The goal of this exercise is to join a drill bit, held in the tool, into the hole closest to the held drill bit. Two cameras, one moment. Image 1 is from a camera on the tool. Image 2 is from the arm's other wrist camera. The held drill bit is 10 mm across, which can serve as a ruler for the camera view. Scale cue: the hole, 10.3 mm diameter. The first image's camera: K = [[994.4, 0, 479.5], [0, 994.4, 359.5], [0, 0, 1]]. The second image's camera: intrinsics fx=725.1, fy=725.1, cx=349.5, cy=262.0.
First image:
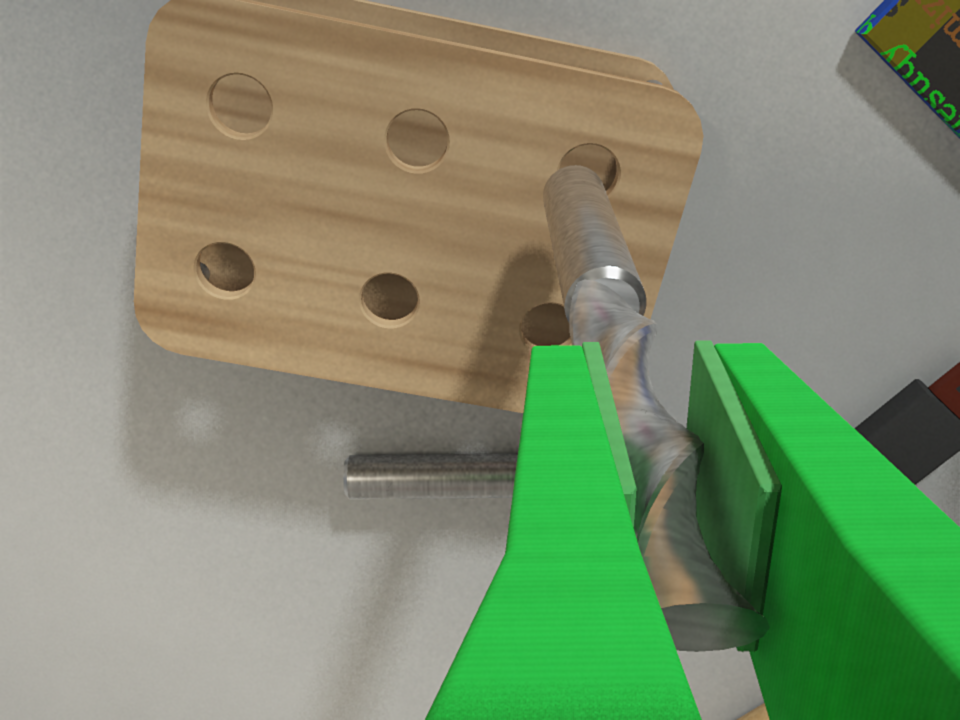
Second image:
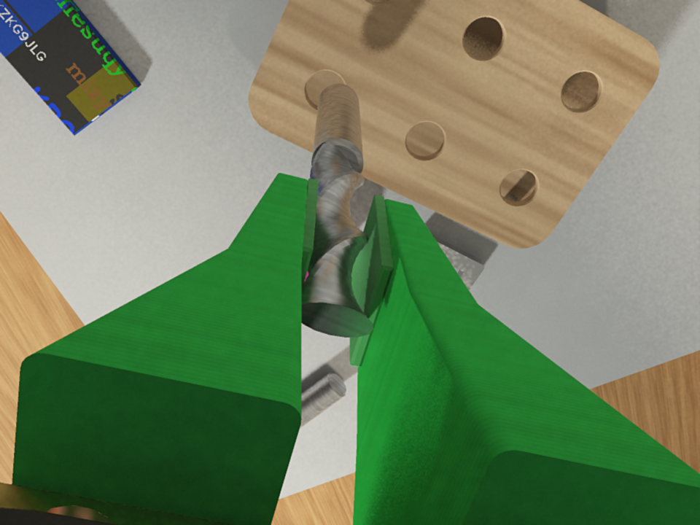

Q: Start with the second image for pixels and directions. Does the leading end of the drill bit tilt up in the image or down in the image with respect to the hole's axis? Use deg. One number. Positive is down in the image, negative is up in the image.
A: 0
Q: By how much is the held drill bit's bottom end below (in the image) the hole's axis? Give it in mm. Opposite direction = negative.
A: 0.6
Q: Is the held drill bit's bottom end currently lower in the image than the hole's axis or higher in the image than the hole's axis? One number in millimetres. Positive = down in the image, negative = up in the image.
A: 0.6
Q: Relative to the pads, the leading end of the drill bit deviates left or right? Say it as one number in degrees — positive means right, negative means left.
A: 0
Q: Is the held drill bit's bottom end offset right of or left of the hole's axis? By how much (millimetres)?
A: right, 3.4 mm
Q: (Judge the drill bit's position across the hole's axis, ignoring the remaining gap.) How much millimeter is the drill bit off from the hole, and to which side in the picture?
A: 3.4 mm to the right
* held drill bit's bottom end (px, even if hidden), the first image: (573, 193)
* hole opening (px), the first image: (588, 175)
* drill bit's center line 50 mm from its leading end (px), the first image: (610, 322)
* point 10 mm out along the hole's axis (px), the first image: (594, 192)
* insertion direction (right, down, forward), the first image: [0.00, -0.45, 0.89]
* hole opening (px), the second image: (325, 91)
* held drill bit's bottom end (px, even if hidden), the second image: (338, 102)
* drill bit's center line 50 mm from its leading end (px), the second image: (337, 172)
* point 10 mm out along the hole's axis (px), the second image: (324, 101)
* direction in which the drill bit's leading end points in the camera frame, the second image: [-0.01, -0.46, 0.89]
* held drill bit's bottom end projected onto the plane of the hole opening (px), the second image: (338, 93)
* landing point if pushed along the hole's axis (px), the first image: (568, 177)
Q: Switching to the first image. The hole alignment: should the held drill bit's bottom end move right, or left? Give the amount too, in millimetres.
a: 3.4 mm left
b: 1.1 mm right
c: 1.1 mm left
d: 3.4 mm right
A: d
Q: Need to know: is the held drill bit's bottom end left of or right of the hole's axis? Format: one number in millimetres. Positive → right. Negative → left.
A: -3.4
